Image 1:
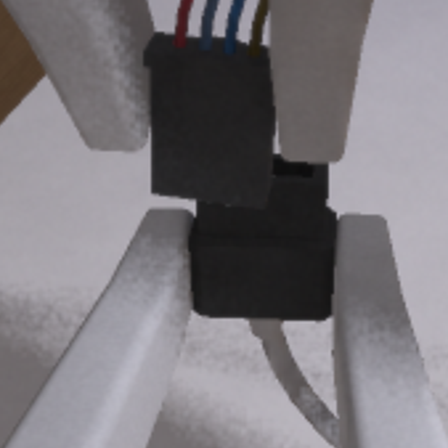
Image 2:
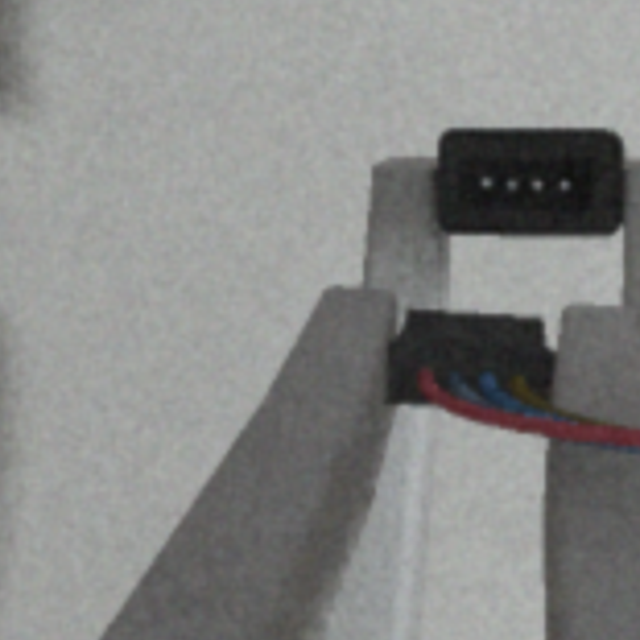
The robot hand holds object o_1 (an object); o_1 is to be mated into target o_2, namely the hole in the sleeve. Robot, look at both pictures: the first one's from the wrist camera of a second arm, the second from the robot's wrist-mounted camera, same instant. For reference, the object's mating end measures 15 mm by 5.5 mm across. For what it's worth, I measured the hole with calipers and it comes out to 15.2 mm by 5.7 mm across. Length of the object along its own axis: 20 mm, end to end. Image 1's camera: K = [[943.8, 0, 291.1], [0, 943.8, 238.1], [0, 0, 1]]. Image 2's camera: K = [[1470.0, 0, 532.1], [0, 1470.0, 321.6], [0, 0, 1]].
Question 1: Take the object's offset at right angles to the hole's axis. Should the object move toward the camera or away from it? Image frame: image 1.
away

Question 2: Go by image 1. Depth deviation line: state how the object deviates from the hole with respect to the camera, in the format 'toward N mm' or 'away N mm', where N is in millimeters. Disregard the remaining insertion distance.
toward 16 mm

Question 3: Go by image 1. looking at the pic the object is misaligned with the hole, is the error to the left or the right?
to the left

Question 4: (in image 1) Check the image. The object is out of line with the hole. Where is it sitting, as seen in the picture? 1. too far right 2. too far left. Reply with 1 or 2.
2

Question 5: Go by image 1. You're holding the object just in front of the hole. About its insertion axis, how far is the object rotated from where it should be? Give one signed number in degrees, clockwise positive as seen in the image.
+3°

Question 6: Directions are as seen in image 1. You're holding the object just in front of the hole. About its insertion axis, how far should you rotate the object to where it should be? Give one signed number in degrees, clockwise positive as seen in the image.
-3°

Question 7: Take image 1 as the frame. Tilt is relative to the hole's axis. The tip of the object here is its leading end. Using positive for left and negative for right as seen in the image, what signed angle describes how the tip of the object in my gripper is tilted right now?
4°

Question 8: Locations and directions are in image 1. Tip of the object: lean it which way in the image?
Right

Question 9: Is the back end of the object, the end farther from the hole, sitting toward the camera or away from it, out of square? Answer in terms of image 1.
Toward the camera

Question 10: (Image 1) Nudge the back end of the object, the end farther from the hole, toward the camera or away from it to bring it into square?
Away from it

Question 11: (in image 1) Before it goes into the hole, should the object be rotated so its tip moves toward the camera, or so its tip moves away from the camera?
It should be rotated so its tip moves toward the camera.
